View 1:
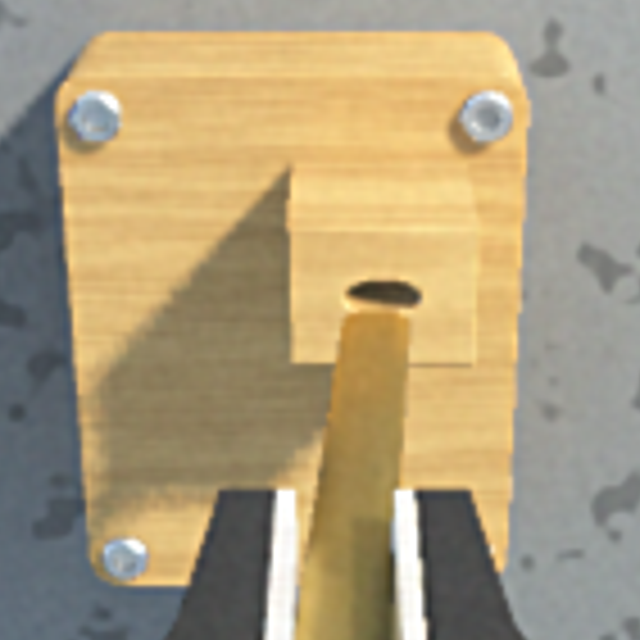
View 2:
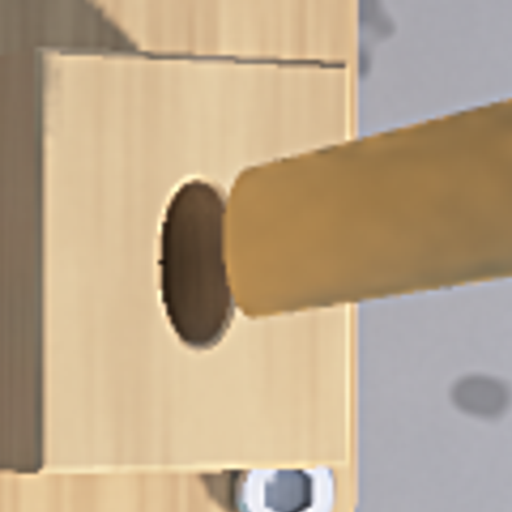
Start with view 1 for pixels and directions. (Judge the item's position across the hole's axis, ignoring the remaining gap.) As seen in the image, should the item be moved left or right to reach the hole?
Right

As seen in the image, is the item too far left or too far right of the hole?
Too far left

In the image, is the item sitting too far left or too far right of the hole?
Left

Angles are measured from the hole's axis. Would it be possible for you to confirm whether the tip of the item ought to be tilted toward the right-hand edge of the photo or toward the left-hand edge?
It ought to be tilted toward the left-hand edge.
